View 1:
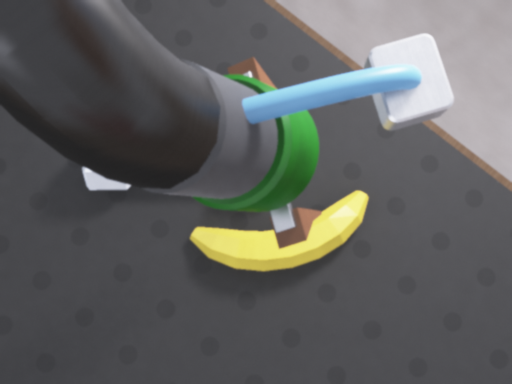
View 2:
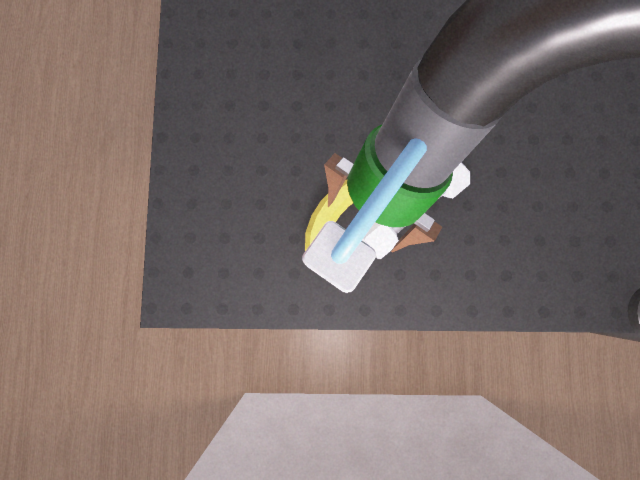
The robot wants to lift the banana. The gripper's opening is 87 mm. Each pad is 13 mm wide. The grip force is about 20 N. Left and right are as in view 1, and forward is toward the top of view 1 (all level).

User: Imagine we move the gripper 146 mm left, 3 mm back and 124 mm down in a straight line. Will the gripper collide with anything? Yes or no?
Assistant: Yes
